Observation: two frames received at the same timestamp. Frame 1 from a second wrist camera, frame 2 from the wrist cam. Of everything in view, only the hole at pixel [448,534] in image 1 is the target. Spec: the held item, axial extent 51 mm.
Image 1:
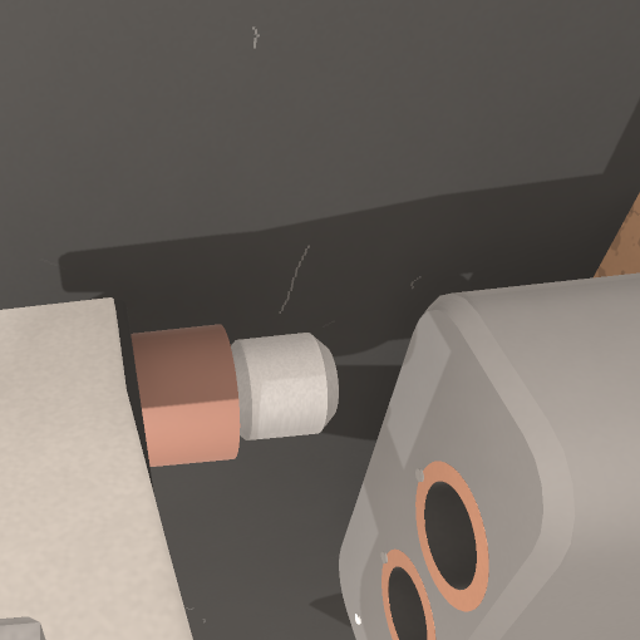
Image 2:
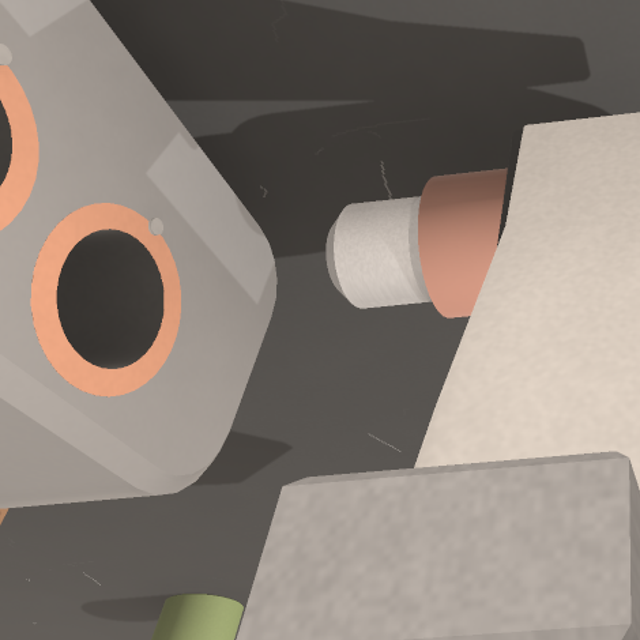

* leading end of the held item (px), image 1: (326,381)
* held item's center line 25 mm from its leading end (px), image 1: (147,399)
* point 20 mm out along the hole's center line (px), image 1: (302,547)
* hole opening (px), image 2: (115,298)
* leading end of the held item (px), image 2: (344,257)
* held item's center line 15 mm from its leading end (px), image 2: (452,246)
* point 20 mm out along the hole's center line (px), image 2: (295,279)
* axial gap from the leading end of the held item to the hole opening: 14.5 mm
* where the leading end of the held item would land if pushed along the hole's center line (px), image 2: (241,268)
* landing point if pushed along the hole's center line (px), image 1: (433,370)
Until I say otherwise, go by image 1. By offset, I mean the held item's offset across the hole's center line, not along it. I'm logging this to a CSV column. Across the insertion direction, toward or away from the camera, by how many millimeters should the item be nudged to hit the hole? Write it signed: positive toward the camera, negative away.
-3.2
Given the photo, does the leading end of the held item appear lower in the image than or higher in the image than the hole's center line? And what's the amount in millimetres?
higher, 22.7 mm
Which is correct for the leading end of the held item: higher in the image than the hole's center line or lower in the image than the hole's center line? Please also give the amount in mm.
higher, 22.7 mm
